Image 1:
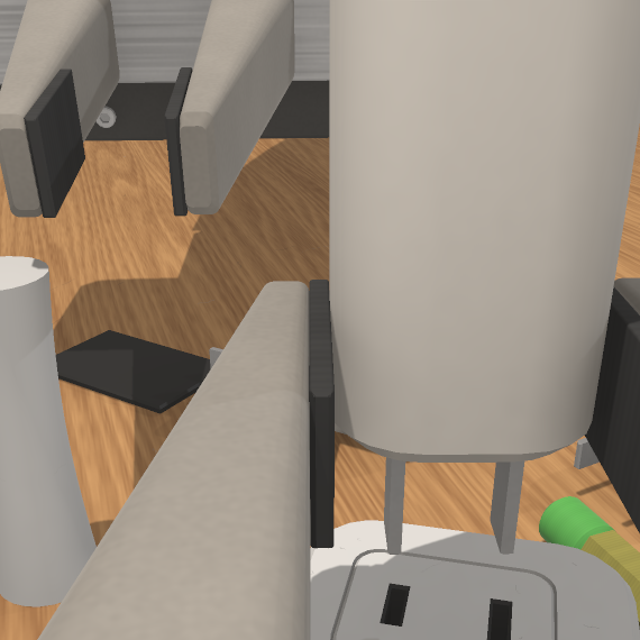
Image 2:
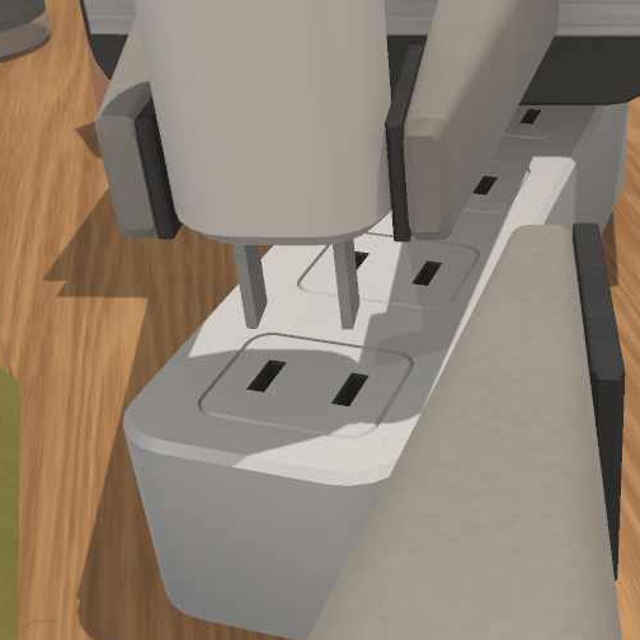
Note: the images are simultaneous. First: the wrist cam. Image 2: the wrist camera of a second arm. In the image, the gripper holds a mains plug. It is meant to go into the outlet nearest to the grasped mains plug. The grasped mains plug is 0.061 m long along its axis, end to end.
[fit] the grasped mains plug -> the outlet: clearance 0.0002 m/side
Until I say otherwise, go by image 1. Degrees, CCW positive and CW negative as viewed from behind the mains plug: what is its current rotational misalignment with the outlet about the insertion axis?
14°
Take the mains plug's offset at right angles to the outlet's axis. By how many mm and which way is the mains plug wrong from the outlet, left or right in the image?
1 mm left
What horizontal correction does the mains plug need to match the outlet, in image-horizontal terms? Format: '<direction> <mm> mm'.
right 1 mm
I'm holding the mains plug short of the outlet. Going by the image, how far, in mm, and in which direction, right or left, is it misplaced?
1 mm, left
